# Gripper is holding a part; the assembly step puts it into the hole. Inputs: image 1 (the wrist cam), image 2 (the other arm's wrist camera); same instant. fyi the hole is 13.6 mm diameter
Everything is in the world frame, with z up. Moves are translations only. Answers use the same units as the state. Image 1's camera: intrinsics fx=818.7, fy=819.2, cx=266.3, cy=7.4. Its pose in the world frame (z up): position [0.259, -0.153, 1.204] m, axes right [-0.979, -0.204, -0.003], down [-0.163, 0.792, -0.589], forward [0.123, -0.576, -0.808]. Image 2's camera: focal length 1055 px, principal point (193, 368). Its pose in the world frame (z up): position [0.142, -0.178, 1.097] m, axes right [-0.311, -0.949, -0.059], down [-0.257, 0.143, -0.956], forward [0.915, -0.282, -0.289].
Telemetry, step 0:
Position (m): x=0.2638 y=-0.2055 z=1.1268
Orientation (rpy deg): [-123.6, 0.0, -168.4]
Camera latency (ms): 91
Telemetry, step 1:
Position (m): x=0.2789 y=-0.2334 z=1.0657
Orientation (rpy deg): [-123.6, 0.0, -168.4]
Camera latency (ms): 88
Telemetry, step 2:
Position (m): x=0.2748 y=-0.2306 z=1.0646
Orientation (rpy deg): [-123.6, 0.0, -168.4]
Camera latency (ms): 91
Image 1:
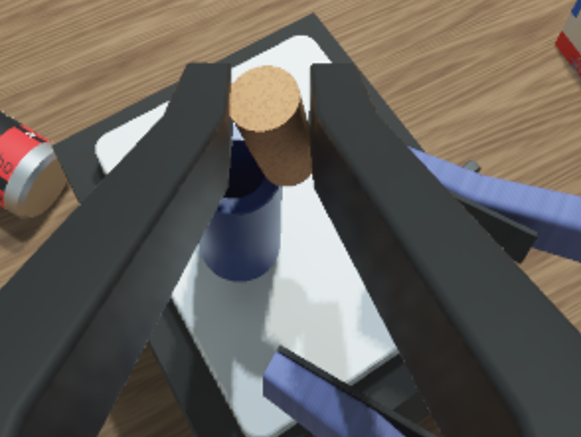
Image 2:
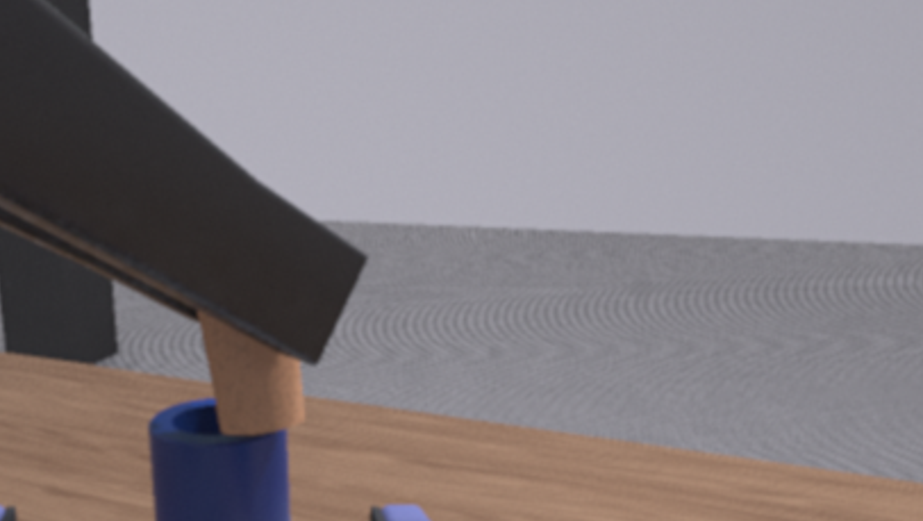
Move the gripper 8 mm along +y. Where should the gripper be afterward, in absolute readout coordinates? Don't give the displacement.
x=0.2748 y=-0.2226 z=1.0646
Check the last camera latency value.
91 ms
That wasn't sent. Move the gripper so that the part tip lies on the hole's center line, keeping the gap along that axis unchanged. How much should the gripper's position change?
x=0.0111 y=0.0030 z=0.0000
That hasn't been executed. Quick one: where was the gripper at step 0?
x=0.2638 y=-0.2055 z=1.1268
